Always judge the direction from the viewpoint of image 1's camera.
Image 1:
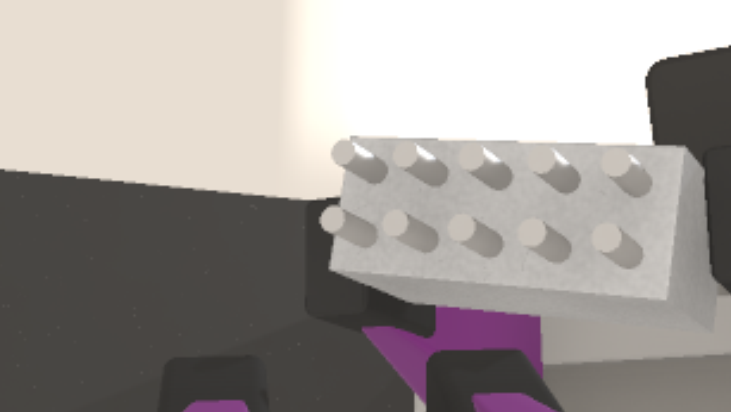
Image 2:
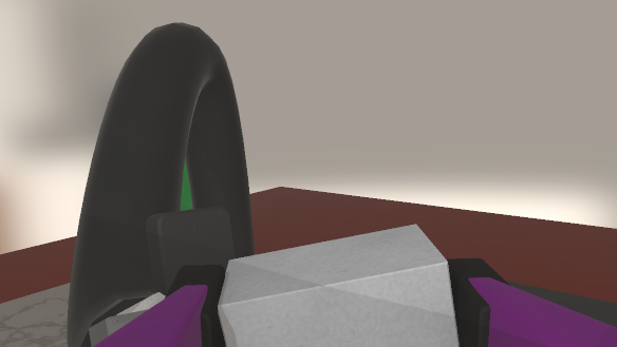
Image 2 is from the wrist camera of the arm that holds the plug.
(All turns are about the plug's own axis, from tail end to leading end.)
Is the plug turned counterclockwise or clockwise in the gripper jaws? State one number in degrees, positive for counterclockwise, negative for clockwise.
-10
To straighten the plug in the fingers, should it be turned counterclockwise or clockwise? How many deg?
10 degrees counterclockwise
